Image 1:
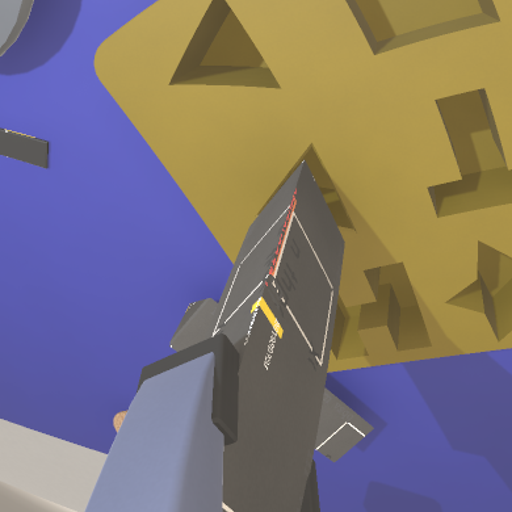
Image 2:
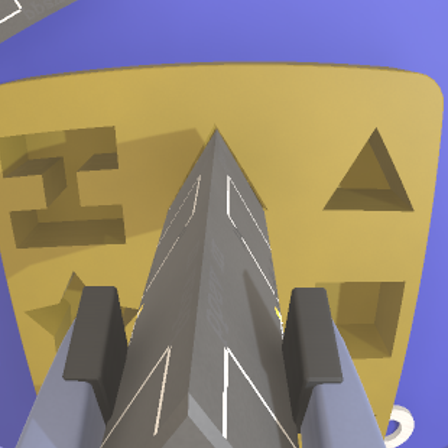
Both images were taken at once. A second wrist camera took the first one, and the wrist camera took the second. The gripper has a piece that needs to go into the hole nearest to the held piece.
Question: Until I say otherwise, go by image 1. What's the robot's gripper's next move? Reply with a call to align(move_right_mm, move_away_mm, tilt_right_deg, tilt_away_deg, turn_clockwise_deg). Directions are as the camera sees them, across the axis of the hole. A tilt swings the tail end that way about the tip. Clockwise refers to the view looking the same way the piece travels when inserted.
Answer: align(1.4, -1.3, -3, 0, -2)
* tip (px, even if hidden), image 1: (299, 208)
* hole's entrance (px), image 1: (307, 198)
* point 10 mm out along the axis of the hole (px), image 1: (303, 211)
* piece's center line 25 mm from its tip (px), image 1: (288, 248)
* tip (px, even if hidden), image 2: (216, 183)
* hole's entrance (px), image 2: (216, 183)
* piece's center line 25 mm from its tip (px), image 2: (214, 207)
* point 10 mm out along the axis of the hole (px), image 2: (216, 190)
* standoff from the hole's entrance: 7 mm
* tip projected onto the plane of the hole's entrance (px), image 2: (216, 178)
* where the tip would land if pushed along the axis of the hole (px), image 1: (303, 200)
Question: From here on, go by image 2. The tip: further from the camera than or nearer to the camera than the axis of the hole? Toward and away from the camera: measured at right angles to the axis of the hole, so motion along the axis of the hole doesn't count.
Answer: nearer
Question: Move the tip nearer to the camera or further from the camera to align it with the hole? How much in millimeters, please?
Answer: 2 mm further
